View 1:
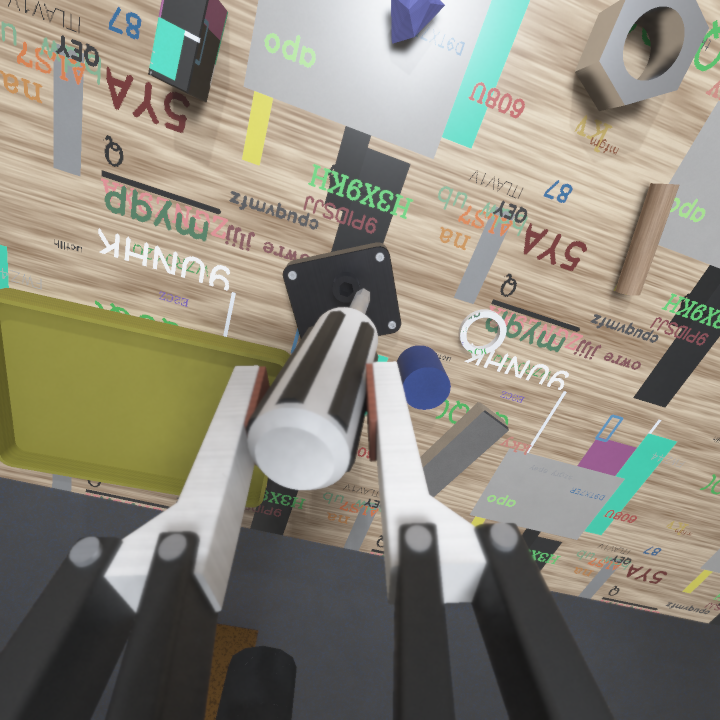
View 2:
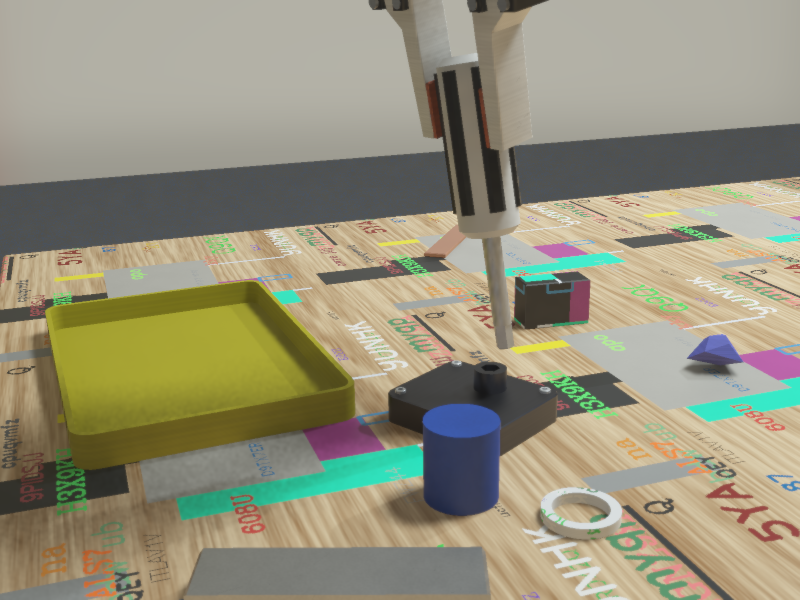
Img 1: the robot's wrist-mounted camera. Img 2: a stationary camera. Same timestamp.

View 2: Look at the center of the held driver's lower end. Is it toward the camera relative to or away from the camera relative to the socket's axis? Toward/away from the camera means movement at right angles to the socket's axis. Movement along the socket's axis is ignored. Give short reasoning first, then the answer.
View 2: tip at (505, 347), socket at (490, 367)
View 1: tip at (363, 295), socket at (346, 289)
Let g be the gap along the axis, d the offset away from view 2's camera, and s the offset to the right in view 2
s ≈ 6.2 mm
In view 2 it looks 8.6 mm out along the axis: 0.92 g + 0.39 d = 8.6
In view 1 it looks 2.6 mm out along the axis: 0.27 g - 0.64 d - 0.72 s = 2.6
Solving: g = 11.9 mm, d = -6.0 mm
Final answer: Toward

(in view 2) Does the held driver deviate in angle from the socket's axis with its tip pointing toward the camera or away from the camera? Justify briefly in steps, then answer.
If it were straight, the held driver would be seen about 69° from end-on
It's seen about 74° from end-on
Its tail end leans 74 - 69 = 5° away from the camera, so its tip points toward the camera
Final answer: Toward

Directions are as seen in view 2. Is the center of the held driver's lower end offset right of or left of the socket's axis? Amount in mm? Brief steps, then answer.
Tip at (505, 347), socket at (490, 367)
Gap along the axis ≈ 11.9 mm
Pushed straight in, it lands at (505, 373)
Its miss has a component of 14.8 px right
Scale that way ≈ 2.4 px/mm
Offset = 14.8 / 2.4 = 6.2 mm
Final answer: Right, 6.2 mm

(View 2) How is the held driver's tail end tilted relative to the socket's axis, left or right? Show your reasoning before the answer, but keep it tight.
Tip at (505, 347)
50 mm back along its center line: (489, 228)
If it were straight, that would be at (508, 229)
The difference has a component of 18.4 px left
At about 2.52 px/mm, that's 18.4 / 2.52 = 7.3 mm
Its tail end leans asin(7.3 / 50) = 8° that way, so its tip points right
Final answer: Left

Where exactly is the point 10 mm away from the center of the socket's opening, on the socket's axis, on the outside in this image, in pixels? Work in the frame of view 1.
(345, 295)

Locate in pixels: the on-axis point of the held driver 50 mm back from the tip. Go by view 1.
(345, 337)

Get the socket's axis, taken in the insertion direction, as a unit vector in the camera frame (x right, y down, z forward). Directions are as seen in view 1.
[-0.03, -0.43, 0.90]

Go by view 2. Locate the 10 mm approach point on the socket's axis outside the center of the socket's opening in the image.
(490, 345)

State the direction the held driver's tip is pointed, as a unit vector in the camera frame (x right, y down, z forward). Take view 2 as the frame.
[0.15, 0.97, 0.21]

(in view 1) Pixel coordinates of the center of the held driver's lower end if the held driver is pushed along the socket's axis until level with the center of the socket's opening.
(362, 288)

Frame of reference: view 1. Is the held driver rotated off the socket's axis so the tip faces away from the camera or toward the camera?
Toward
